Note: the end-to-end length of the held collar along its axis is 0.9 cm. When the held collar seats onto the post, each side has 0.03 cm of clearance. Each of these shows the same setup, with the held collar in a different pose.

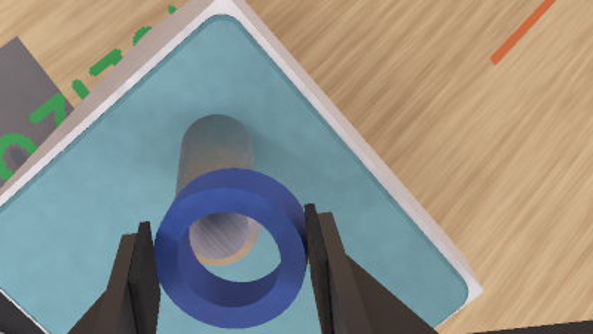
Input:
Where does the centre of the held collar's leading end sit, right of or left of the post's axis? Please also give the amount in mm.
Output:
Right, 3.4 mm

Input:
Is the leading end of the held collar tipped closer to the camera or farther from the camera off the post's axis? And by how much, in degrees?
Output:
Closer, 2 degrees

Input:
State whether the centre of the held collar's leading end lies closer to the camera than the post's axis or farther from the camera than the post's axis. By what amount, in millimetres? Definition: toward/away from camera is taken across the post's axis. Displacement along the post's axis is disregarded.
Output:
Closer, 2.9 mm
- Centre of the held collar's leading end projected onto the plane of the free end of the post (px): [237, 211]

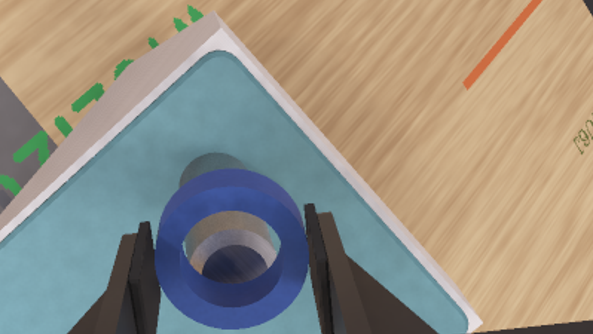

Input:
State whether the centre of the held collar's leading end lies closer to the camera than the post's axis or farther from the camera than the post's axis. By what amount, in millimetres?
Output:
Closer, 7.5 mm
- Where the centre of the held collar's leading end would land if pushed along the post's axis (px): [229, 231]

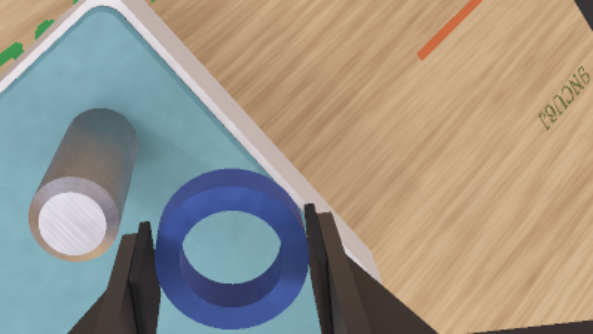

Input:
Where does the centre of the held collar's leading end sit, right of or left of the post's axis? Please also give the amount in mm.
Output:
Right, 24.3 mm

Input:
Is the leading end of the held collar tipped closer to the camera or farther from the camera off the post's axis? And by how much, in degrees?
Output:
0 degrees

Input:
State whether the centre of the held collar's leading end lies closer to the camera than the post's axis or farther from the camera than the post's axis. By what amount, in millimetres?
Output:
Closer, 5.6 mm
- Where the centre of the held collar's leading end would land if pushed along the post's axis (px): [231, 218]

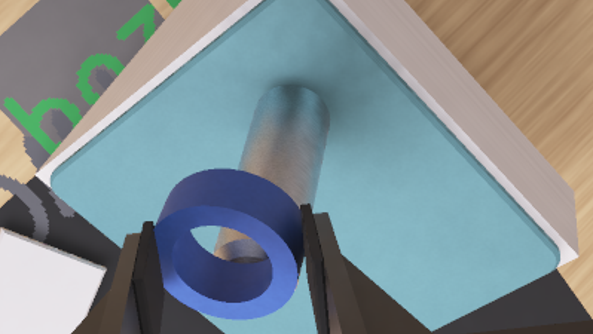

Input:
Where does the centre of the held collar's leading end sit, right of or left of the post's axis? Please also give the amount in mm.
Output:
Left, 4.5 mm

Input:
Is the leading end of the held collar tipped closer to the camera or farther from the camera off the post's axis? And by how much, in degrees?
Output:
Closer, 1 degree

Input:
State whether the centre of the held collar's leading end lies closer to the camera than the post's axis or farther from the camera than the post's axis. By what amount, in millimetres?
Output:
Closer, 11.6 mm
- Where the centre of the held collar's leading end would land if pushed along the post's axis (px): [237, 220]

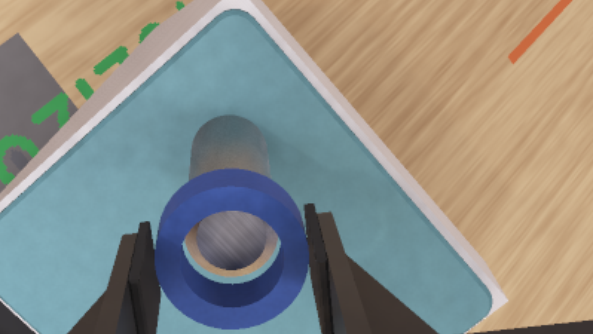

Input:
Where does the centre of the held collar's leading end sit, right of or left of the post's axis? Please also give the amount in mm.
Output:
0.0 mm

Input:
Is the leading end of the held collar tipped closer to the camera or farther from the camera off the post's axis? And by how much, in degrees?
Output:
0 degrees

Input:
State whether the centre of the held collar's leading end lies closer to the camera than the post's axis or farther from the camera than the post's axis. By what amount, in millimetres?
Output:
0.0 mm
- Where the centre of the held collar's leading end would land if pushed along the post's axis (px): [231, 238]

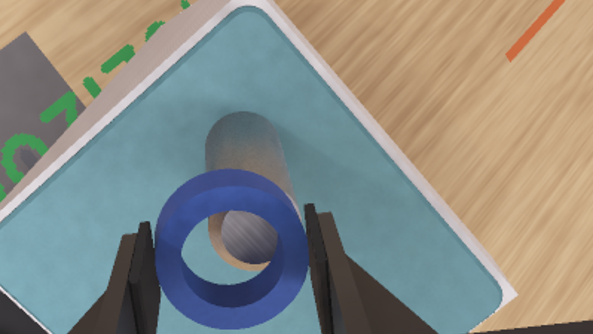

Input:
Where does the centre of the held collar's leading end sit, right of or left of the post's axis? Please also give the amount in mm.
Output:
Left, 4.3 mm

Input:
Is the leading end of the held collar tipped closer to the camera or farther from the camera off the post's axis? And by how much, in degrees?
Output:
0 degrees

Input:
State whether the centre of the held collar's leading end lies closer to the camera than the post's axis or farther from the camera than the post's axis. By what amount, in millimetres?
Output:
Farther, 0.3 mm
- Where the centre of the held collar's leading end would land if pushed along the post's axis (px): [228, 237]

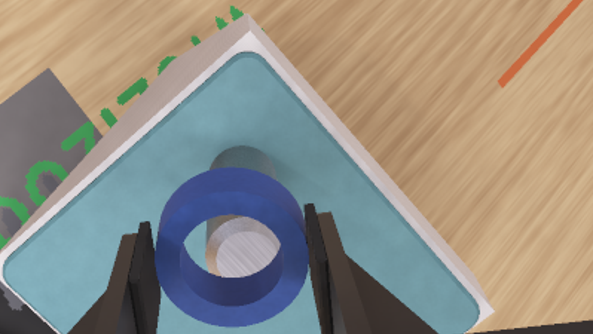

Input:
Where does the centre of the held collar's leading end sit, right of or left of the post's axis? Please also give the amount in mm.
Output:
Left, 2.1 mm

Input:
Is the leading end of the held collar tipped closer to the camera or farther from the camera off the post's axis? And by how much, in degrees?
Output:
Closer, 6 degrees

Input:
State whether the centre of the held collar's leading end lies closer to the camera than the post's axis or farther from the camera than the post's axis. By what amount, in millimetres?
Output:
Closer, 12.3 mm
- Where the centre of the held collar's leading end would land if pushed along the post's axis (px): [231, 192]

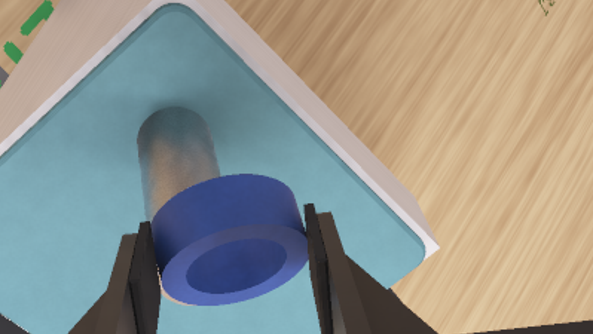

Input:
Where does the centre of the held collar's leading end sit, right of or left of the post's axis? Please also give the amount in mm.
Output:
Right, 5.5 mm

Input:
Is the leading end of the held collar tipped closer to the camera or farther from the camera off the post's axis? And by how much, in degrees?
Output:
Closer, 25 degrees

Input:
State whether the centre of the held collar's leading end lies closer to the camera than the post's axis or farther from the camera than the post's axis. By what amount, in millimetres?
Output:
Closer, 13.4 mm
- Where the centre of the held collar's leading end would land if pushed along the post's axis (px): [219, 200]
